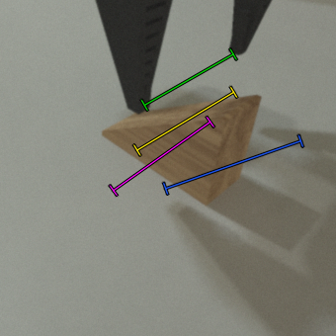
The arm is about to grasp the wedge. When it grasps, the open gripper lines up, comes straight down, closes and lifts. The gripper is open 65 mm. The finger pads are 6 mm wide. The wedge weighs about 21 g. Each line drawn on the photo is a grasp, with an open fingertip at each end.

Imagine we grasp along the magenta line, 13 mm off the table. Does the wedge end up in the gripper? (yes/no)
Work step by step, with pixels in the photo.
Open fingertips: [113, 190] and [210, 121]
Way in: clear.
The fingers overlap it by 17 mm from their tips.
Width at the pads: 24 mm
Once gripped, the pads press on it head-on.
Weight: about 21 g
Center of mass: [185, 140], 1 mm horizontally from the middle of where it's gripped
The pads can hold that.
Answer: yes
